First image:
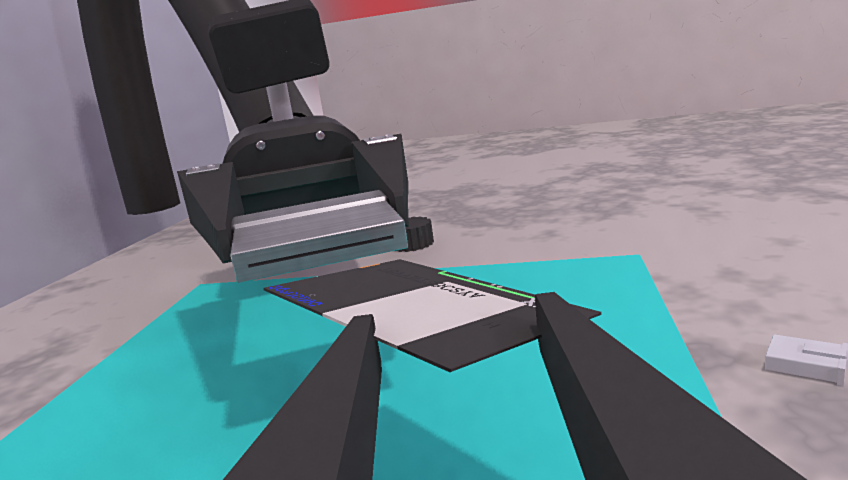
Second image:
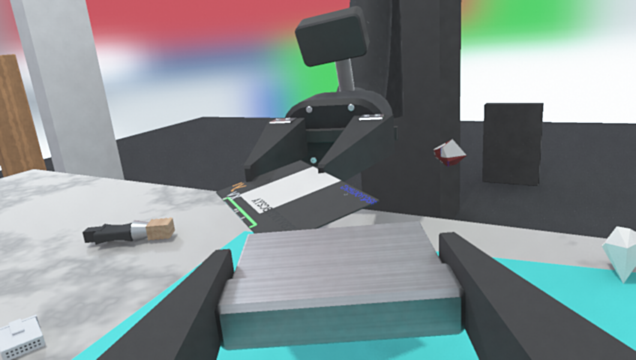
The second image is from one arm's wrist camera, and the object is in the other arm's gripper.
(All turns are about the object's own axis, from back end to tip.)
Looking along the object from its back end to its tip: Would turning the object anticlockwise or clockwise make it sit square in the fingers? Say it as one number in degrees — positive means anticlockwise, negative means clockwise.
8
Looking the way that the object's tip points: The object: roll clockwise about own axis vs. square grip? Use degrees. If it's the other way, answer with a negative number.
8
